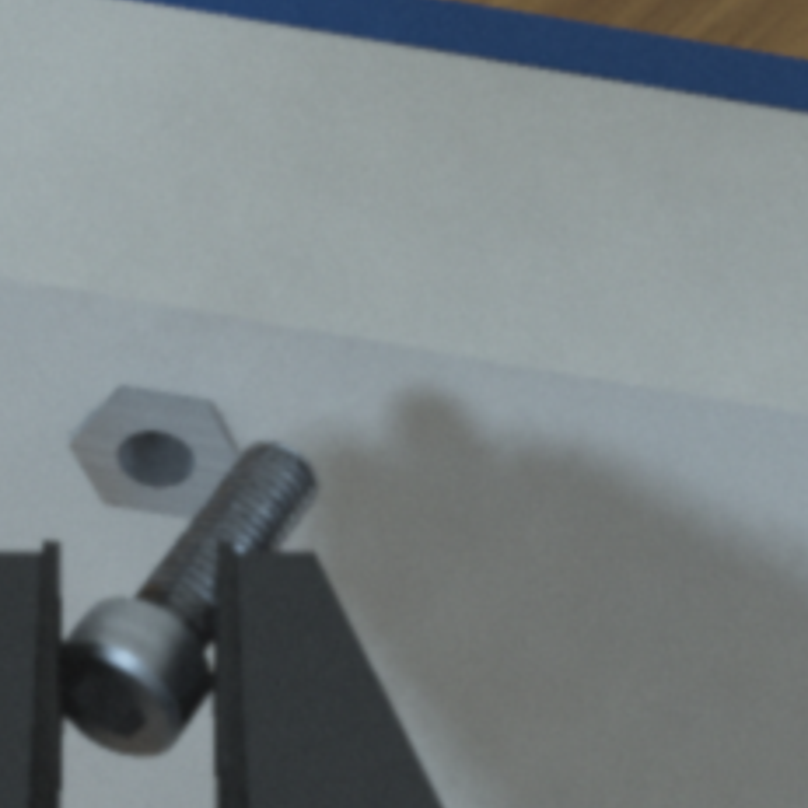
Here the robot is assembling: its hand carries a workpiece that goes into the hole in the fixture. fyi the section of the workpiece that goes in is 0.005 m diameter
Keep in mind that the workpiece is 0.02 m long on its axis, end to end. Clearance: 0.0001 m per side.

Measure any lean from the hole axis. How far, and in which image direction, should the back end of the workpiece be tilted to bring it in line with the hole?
20.7° to the right
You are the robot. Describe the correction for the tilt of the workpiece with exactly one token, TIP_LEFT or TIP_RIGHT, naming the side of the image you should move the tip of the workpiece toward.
TIP_LEFT
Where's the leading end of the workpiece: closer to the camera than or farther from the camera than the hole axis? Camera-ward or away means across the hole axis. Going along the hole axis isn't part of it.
closer
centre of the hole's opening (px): x=155, y=459
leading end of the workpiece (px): x=281, y=473
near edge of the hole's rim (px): x=159, y=431
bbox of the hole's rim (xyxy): [116, 430, 195, 487]
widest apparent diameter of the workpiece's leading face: 85 px
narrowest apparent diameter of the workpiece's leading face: 59 px
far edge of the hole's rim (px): x=152, y=486
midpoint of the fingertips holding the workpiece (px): x=138, y=617
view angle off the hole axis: 45.1°
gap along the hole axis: 15.7 mm
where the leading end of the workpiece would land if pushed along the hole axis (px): x=305, y=292
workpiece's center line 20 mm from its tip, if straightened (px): x=245, y=749
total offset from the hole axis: 17.9 mm
